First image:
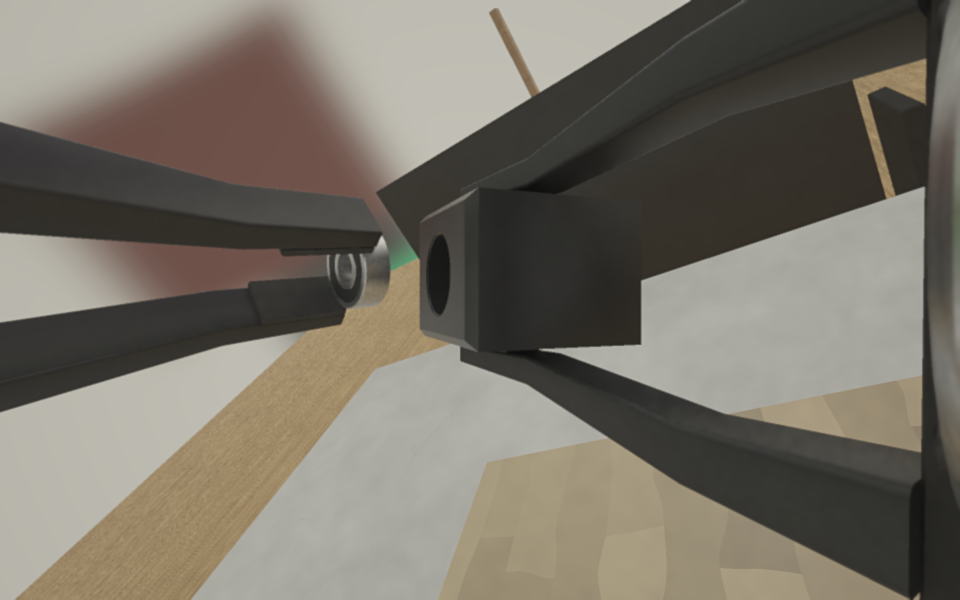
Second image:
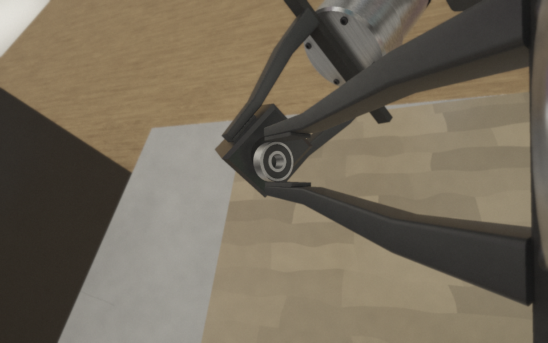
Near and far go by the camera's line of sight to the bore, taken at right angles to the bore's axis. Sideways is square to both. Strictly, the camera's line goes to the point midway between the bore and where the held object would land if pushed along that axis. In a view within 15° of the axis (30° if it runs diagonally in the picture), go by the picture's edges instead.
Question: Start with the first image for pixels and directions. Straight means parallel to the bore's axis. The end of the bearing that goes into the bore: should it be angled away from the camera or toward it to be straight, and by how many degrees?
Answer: Toward the camera, 20°

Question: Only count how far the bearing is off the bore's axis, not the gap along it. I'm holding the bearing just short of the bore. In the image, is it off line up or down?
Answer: up

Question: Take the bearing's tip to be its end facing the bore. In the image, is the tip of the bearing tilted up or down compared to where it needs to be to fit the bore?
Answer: up

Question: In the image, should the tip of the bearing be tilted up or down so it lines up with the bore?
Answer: down

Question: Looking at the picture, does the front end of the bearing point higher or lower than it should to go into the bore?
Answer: higher

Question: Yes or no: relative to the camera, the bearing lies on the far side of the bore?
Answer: Yes

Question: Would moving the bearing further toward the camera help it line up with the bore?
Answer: Yes
